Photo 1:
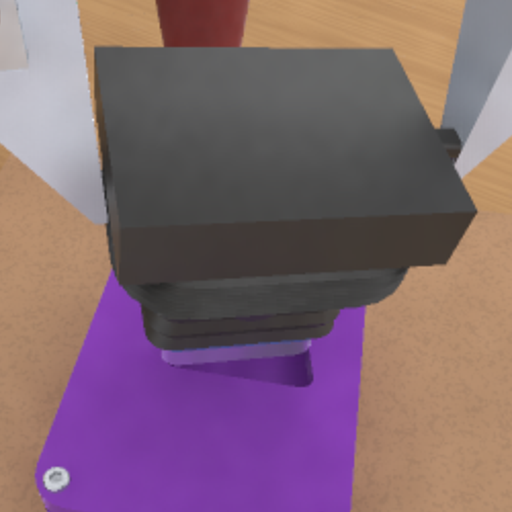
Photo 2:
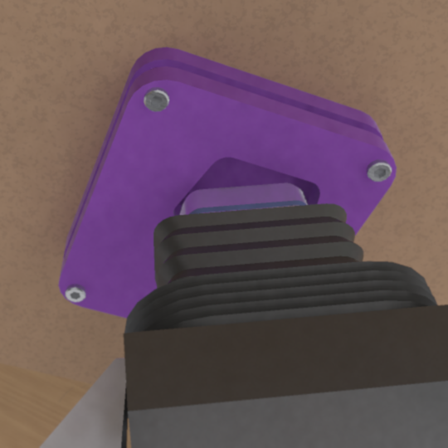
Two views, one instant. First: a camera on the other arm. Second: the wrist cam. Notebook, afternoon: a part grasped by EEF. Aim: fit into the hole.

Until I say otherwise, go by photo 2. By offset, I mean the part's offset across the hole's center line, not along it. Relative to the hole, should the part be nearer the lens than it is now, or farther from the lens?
Farther

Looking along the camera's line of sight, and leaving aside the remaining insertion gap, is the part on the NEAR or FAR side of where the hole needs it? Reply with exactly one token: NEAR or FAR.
NEAR

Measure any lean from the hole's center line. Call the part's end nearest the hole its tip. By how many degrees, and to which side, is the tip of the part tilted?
5° to the left

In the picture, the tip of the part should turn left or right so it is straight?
right

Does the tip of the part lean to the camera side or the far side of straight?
It leans to the camera side, by 6°.

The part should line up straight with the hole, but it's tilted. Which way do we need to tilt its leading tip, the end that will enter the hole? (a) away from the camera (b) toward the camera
a

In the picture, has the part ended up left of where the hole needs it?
Yes

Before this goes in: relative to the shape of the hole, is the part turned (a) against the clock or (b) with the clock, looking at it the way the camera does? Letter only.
a

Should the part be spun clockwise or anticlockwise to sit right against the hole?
clockwise
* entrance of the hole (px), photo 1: (244, 340)
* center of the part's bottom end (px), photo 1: (228, 323)
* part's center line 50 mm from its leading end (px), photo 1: (267, 162)
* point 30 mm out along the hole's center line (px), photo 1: (250, 253)
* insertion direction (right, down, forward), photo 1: [-0.02, 0.62, 0.78]
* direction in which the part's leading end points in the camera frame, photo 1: [-0.13, 0.57, 0.81]
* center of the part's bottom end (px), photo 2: (240, 218)
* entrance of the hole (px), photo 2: (253, 204)
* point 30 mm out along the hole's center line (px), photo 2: (269, 295)
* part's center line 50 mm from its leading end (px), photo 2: (292, 416)
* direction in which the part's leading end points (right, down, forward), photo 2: [-0.09, -0.63, 0.77]
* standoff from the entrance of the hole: 6.4 mm
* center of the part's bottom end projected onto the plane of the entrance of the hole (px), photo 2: (237, 201)
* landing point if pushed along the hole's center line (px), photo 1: (228, 339)
